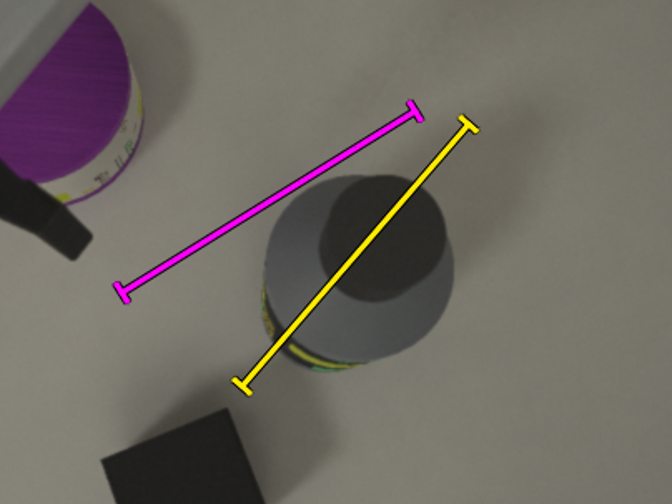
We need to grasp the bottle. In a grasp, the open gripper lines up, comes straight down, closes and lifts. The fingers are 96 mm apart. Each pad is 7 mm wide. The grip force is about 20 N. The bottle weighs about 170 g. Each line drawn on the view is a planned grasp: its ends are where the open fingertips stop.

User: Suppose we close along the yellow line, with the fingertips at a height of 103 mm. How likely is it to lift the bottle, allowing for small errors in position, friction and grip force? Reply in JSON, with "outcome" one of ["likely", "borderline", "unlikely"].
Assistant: {"outcome": "likely"}
